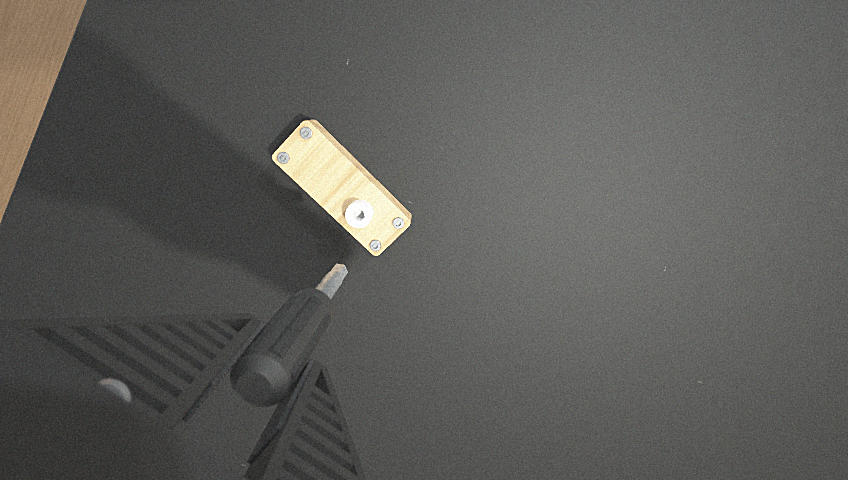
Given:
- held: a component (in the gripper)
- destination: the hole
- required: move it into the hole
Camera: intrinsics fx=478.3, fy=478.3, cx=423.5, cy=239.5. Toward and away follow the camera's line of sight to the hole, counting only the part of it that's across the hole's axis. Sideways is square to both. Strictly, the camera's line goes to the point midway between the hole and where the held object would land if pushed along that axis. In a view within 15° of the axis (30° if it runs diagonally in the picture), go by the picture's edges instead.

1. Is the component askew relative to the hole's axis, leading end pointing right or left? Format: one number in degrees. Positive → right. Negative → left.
+3

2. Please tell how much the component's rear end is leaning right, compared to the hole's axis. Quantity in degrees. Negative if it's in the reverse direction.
-3

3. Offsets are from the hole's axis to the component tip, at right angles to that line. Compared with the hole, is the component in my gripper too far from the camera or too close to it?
It's too far from the camera.

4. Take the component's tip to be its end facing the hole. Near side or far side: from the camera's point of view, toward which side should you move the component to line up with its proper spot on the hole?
Near side

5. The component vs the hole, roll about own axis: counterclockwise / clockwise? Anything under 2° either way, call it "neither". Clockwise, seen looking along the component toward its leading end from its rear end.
Counterclockwise

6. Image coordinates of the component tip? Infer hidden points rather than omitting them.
(340, 270)

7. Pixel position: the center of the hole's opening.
(358, 215)

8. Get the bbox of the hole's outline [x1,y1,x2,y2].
[352, 209, 364, 221]

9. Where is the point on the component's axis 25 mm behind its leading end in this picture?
(323, 293)

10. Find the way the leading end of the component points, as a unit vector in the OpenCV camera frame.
[0.07, -0.26, 0.96]

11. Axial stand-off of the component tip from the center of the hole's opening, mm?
66 mm

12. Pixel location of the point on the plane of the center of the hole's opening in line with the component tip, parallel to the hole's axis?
(362, 229)

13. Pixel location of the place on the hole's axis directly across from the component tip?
(334, 252)
